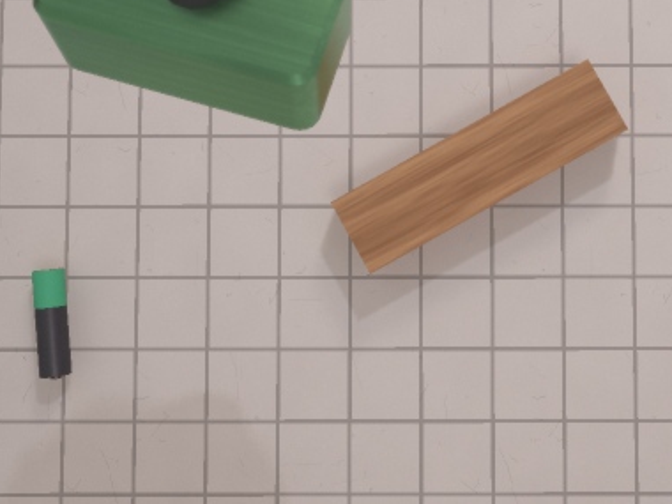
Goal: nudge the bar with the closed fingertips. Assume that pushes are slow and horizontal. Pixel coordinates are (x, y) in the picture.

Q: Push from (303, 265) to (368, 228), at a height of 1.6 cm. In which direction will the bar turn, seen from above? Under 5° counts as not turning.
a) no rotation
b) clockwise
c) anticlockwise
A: a
